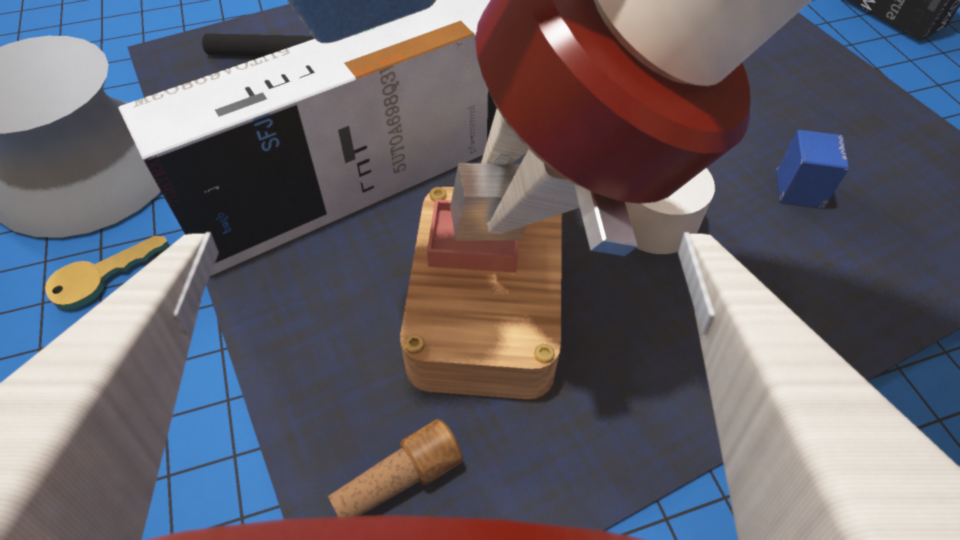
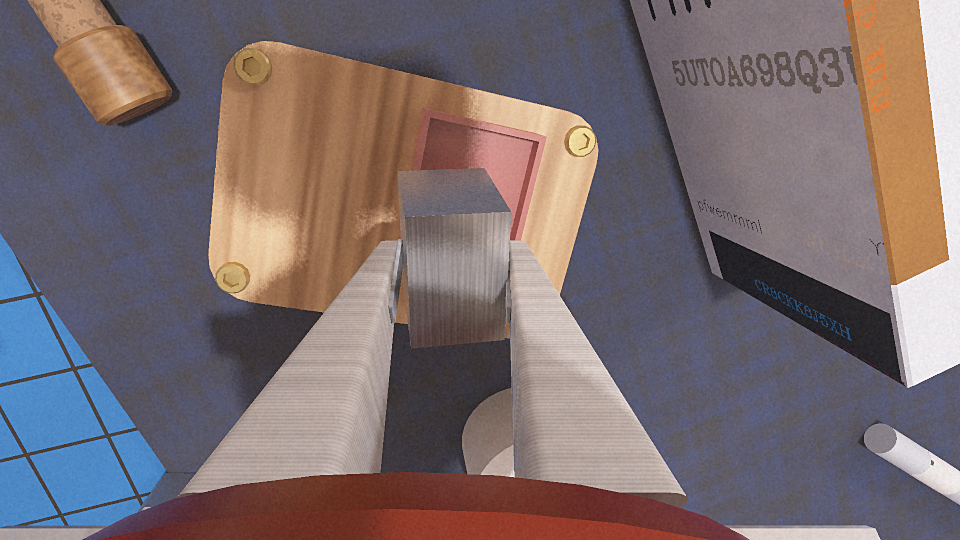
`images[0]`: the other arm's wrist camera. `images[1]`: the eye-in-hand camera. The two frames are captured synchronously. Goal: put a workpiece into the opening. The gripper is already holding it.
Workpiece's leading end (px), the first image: (485, 223)
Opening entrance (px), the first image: (475, 227)
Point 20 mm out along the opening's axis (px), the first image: (475, 189)
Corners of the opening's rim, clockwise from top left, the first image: (438, 202), (517, 207), (514, 254), (430, 248)
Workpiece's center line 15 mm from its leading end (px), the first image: (493, 192)
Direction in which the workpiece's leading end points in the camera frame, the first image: [-0.17, 0.63, 0.76]
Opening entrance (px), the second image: (469, 203)
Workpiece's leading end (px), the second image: (442, 228)
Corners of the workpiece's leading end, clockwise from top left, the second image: (397, 171), (484, 167), (481, 279), (403, 285)
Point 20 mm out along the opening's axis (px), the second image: (485, 227)
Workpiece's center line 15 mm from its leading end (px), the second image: (453, 266)
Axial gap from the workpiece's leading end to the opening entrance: 9.4 mm
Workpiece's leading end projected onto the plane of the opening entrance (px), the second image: (438, 217)
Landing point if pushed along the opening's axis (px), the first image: (484, 240)
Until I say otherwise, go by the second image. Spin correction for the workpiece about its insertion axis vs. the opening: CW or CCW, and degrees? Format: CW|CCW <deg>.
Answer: CW 13
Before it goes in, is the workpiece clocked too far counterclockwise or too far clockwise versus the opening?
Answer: counterclockwise
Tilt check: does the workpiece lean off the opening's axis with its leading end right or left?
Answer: Left
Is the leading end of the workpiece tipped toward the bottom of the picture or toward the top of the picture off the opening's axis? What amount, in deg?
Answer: 10 degrees up
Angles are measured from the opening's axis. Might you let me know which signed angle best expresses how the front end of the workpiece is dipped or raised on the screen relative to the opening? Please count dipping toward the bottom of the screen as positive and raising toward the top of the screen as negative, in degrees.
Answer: -10°
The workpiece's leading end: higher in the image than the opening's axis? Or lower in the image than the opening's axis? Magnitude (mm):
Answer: 2.7 mm lower
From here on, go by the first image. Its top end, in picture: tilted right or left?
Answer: right
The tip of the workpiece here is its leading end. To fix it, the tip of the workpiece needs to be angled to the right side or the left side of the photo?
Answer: It needs to be angled to the right side.
